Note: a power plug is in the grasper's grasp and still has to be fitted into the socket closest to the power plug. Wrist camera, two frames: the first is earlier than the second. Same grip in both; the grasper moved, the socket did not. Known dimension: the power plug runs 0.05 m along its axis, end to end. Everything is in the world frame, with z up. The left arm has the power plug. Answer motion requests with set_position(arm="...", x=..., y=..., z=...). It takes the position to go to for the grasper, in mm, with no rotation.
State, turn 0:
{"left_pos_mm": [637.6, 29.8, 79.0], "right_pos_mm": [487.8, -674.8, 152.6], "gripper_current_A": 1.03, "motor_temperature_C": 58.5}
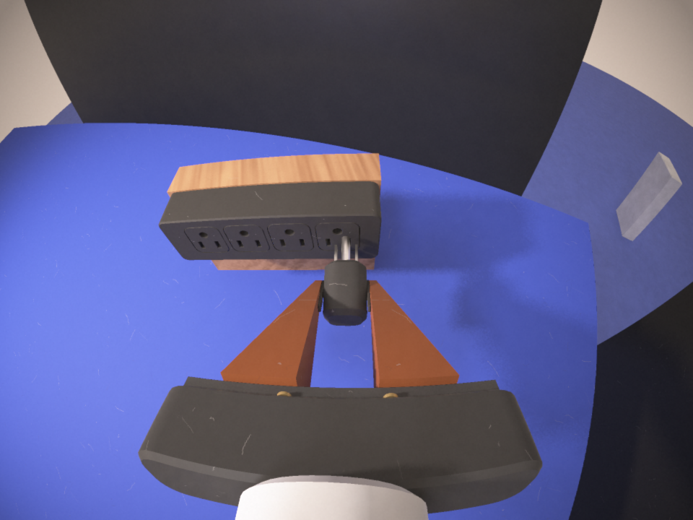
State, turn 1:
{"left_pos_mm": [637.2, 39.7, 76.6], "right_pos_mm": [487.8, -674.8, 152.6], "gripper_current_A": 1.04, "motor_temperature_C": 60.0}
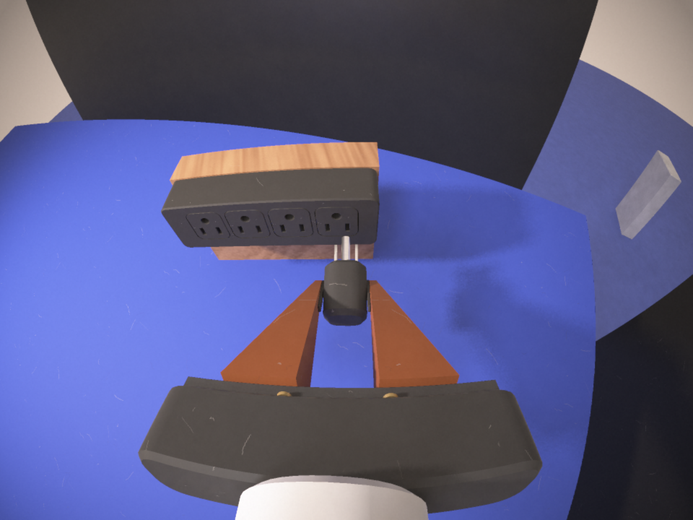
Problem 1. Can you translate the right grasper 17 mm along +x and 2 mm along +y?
set_position(arm="right", x=504.8, y=-672.8, z=152.6)
